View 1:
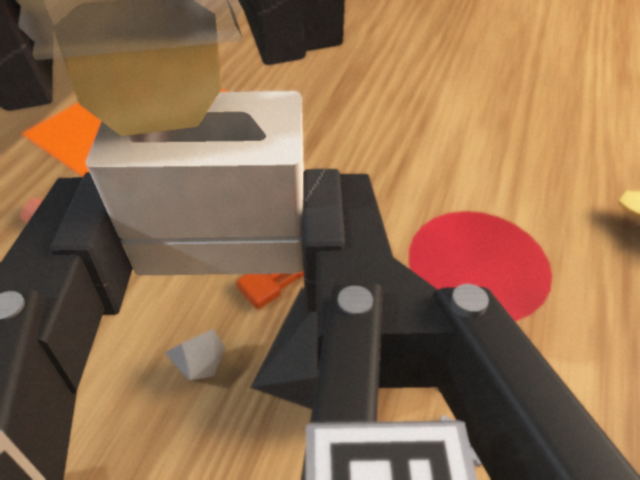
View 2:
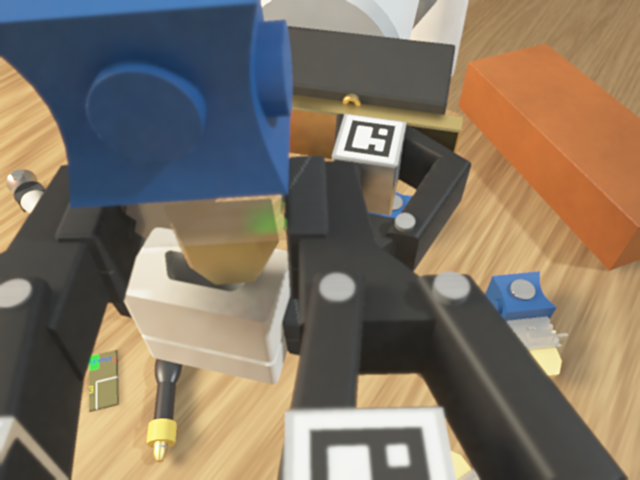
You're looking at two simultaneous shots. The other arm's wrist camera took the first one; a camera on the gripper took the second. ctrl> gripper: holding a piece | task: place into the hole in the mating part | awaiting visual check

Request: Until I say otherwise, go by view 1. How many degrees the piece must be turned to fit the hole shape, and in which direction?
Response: 15° clockwise
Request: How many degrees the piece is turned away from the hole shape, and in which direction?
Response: 15° counterclockwise
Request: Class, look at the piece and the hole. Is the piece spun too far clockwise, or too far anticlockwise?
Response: anticlockwise
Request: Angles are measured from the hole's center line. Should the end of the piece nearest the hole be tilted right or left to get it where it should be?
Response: right
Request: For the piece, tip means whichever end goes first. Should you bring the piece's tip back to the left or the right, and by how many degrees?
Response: The right, 3°
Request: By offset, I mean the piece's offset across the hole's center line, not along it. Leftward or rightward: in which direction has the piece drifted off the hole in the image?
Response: Leftward
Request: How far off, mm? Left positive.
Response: 6 mm
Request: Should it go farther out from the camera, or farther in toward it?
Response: Farther in toward the camera, 2 mm.
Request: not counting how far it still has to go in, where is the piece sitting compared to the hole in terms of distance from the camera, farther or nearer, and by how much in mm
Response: farther, 2 mm
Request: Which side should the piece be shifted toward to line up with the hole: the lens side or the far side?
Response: the lens side
